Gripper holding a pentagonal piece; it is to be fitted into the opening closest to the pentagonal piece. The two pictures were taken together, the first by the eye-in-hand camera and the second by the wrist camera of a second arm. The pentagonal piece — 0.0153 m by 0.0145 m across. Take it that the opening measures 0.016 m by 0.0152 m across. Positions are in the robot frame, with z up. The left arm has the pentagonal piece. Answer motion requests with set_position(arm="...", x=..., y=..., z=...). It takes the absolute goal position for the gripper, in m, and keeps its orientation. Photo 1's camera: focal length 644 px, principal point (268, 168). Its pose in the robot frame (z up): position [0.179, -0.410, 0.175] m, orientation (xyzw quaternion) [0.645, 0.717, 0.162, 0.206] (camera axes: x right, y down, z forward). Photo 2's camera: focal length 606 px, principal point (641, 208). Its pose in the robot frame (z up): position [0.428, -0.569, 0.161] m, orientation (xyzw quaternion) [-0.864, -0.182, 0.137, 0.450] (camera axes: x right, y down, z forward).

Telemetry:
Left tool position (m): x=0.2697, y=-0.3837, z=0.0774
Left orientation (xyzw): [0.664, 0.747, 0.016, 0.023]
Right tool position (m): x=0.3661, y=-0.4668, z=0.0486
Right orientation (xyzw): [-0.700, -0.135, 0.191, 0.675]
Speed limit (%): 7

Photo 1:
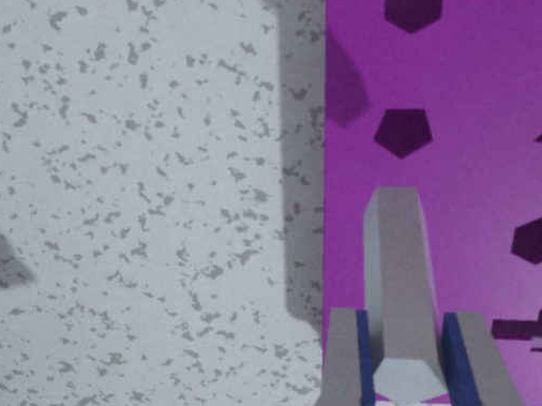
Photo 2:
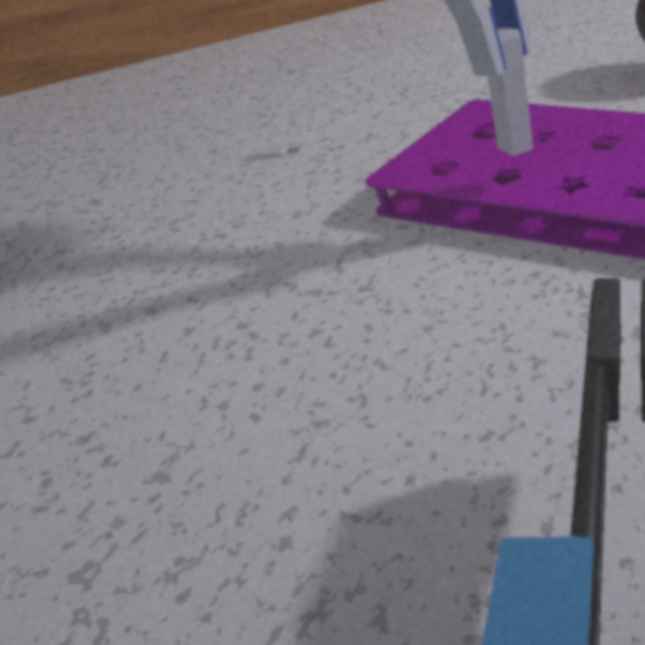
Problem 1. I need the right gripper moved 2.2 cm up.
set_position(arm="right", x=0.3661, y=-0.4668, z=0.0706)

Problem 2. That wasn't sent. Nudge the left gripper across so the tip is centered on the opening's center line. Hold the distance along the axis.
set_position(arm="left", x=0.2579, y=-0.3819, z=0.0774)
